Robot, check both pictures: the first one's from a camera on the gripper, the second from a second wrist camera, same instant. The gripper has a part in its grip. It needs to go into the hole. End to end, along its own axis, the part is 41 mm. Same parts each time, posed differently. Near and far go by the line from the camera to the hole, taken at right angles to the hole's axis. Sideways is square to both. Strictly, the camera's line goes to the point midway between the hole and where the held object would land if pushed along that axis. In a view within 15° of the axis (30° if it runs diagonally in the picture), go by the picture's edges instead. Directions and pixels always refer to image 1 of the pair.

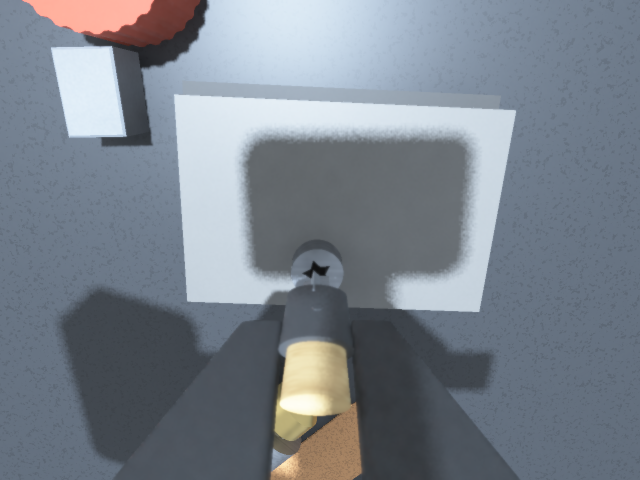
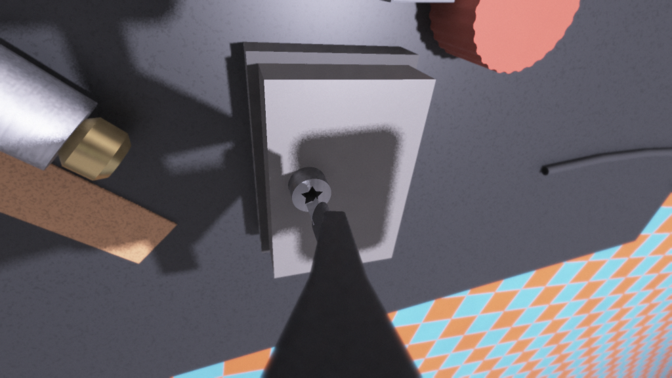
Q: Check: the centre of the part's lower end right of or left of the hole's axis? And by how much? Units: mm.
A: Right, 0.1 mm

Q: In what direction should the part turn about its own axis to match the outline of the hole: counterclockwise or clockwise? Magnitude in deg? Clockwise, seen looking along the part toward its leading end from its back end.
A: 0°

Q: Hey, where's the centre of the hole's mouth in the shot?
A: x=317, y=273

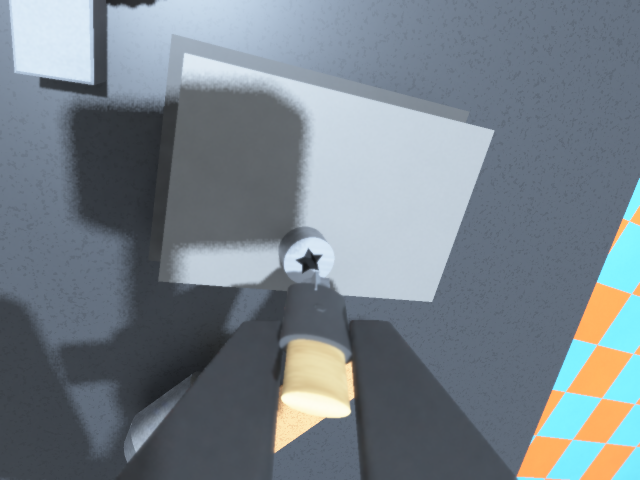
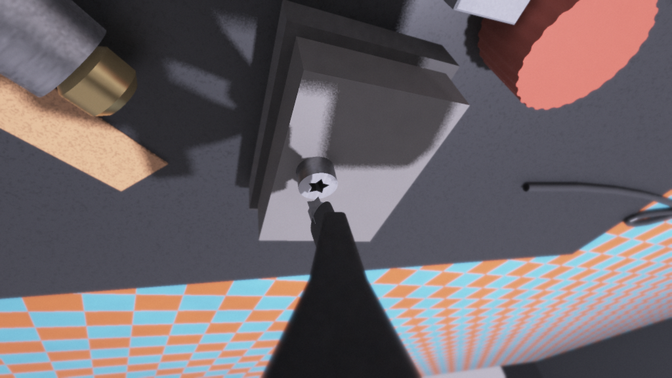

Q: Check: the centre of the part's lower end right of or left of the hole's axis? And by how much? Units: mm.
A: Left, 1.0 mm

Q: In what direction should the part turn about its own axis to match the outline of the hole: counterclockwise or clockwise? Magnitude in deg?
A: Counterclockwise, 3°

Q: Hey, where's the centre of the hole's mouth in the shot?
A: x=309, y=261
